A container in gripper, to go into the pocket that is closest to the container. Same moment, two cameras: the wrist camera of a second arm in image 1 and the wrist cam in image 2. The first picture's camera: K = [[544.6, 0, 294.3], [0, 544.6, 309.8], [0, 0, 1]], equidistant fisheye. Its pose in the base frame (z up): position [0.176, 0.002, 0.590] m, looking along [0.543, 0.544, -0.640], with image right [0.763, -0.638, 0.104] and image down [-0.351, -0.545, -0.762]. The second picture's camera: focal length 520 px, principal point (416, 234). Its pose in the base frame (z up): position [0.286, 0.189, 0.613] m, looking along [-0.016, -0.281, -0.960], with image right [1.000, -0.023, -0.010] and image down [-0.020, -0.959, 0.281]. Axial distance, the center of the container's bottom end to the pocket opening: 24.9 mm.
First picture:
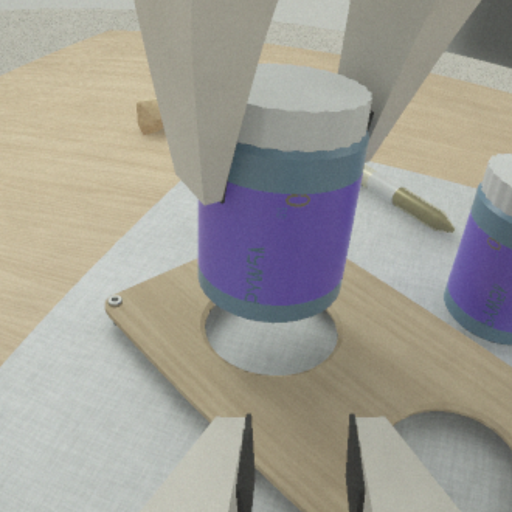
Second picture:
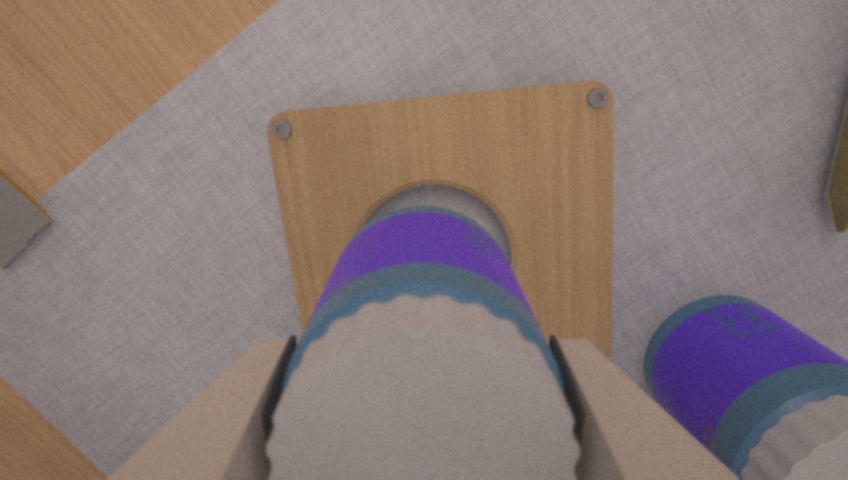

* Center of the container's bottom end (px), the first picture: (269, 279)
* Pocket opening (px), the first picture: (272, 323)
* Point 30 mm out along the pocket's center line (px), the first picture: (278, 265)
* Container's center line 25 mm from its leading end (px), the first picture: (275, 223)
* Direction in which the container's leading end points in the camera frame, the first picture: [-0.10, 0.76, 0.64]
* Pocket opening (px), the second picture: (433, 263)
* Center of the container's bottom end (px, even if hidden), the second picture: (422, 290)
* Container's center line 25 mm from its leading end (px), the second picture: (422, 327)
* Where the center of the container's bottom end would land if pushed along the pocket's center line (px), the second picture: (422, 263)
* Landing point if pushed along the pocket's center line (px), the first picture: (265, 327)

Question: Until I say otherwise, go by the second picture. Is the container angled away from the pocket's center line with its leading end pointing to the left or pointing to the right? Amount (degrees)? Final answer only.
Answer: 0°

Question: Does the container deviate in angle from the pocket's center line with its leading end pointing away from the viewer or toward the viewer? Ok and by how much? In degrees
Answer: 0°

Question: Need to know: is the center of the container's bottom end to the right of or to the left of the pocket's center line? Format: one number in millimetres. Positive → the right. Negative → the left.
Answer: -3.8

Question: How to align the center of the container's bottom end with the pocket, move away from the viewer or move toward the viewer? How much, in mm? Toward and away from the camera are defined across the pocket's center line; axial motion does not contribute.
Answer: 0.1 mm toward

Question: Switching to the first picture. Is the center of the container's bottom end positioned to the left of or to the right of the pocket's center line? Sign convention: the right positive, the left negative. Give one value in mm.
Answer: -2.8

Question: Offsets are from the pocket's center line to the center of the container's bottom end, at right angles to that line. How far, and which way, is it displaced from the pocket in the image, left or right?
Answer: 2.8 mm left
